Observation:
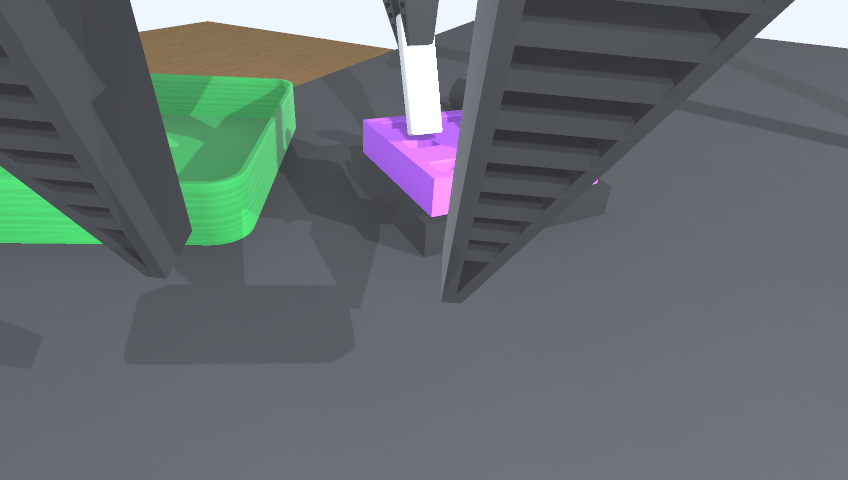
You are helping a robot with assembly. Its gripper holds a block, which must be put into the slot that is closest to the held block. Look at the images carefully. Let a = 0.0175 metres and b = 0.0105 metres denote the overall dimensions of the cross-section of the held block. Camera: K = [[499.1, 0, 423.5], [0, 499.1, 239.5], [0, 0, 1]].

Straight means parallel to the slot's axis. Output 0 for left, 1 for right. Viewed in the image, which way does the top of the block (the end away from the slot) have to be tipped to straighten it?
1
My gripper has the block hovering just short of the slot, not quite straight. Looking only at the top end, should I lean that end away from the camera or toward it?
Toward the camera.
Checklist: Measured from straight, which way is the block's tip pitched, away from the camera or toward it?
The tip is pitched 18° toward the camera.
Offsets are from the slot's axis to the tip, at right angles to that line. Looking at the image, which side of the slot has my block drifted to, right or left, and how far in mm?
Right, 2 mm
